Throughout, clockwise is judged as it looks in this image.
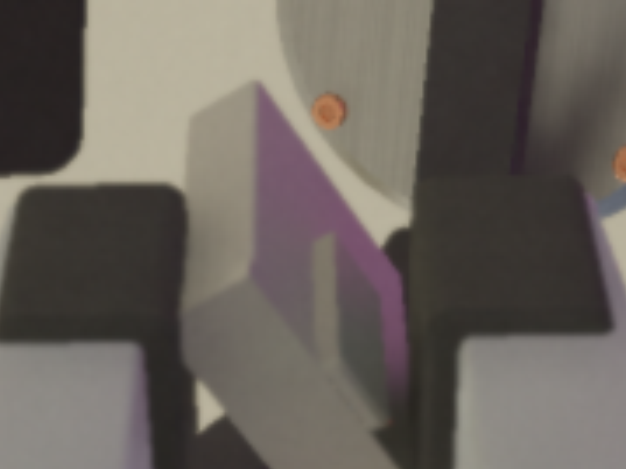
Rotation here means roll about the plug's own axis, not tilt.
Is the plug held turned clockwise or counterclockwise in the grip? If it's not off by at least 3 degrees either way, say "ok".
Counterclockwise
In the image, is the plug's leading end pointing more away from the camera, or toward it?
Away
